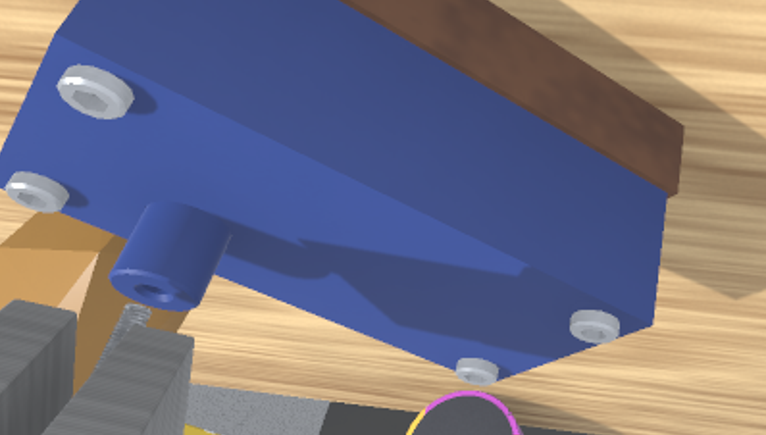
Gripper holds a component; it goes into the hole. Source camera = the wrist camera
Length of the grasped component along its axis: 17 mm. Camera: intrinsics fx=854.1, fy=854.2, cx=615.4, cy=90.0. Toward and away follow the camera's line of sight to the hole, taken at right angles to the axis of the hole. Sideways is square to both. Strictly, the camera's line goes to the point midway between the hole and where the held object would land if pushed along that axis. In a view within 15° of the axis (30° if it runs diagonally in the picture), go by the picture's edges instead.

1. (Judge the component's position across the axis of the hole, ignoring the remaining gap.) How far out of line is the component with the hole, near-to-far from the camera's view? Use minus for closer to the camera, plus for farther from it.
-2 mm
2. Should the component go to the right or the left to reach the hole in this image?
The right
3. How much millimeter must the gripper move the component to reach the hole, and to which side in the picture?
1 mm to the right
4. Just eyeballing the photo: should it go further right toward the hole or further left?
It should go further right.
